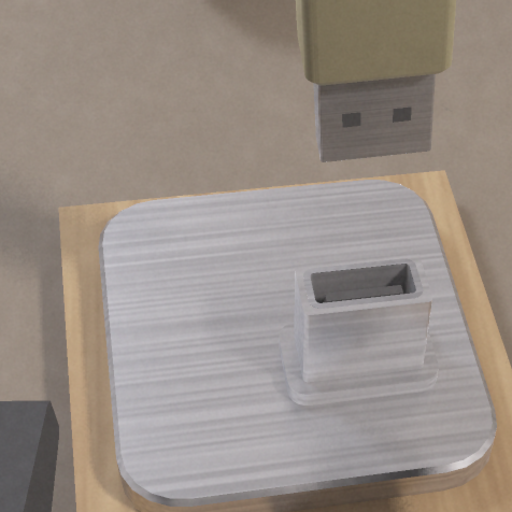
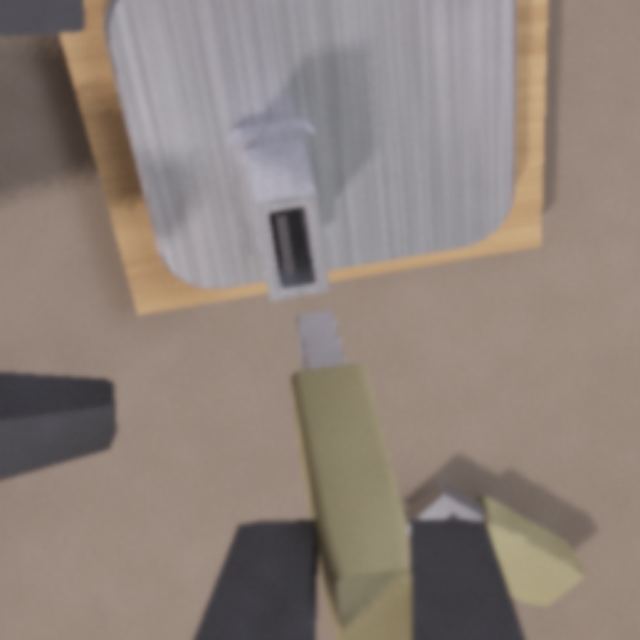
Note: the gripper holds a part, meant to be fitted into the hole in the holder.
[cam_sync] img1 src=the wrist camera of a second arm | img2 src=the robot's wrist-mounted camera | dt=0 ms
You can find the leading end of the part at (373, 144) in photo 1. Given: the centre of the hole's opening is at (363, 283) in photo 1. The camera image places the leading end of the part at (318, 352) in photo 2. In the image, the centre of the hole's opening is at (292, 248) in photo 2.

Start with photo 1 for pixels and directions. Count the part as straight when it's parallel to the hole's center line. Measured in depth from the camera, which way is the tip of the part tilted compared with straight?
Away from the camera

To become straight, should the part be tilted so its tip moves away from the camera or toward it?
It should be tilted so its tip moves toward the camera.

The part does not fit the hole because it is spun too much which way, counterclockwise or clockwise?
clockwise

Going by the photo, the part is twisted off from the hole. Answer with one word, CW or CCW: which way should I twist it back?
CCW

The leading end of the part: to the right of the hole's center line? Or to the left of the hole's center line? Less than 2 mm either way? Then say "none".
none

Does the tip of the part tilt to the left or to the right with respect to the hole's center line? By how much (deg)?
right, 3 deg

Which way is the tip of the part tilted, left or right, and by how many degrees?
Right, 3 degrees

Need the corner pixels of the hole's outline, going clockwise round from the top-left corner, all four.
(309, 273), (408, 263), (417, 292), (316, 304)

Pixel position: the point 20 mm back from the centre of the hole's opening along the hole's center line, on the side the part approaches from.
(371, 158)

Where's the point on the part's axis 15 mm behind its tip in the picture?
(373, 28)

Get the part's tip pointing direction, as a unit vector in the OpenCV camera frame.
[0.01, 0.57, 0.82]

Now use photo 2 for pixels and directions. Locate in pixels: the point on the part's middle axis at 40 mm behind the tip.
(370, 587)

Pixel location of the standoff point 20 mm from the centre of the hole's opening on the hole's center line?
(316, 341)

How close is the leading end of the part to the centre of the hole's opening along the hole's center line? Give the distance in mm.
22.1 mm

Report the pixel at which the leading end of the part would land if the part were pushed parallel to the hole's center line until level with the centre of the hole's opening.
(292, 248)

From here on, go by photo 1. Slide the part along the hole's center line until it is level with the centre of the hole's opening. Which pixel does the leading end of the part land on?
(363, 283)

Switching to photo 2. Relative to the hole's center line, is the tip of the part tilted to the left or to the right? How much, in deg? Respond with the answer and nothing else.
right, 1 deg

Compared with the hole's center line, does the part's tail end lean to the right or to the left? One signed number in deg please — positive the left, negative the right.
1
